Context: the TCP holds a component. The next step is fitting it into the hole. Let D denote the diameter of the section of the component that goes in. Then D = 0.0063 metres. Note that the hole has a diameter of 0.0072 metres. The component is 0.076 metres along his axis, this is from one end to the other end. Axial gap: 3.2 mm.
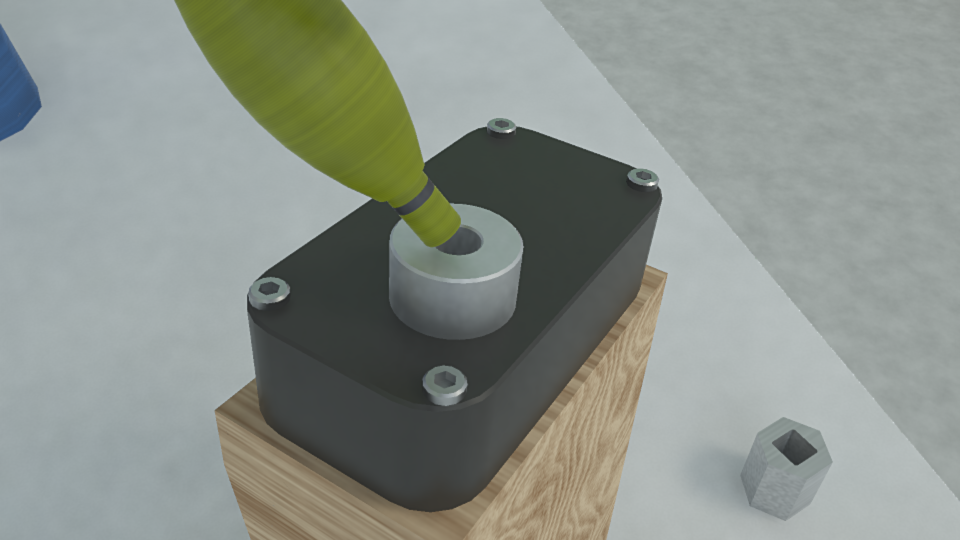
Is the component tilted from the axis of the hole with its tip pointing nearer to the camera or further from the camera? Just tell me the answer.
nearer

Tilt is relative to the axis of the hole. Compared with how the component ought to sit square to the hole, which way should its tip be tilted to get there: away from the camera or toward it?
Away from the camera

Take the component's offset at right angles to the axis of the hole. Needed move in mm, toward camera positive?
-2.9 mm

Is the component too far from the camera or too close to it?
Too close to the camera, by 2.9 mm.

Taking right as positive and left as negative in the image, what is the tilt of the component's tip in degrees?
39°

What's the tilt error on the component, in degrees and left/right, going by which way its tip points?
39° right
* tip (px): [443, 231]
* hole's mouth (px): [456, 239]
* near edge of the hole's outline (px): [456, 253]
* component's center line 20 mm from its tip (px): [351, 123]
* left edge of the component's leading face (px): [425, 242]
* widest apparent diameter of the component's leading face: 45 px
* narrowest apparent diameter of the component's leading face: 18 px
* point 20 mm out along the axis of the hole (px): [465, 114]
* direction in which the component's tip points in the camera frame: [0.57, 0.68, 0.46]
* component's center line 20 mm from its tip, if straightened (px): [451, 101]
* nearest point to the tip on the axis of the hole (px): [458, 221]
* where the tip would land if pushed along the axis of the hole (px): [442, 250]
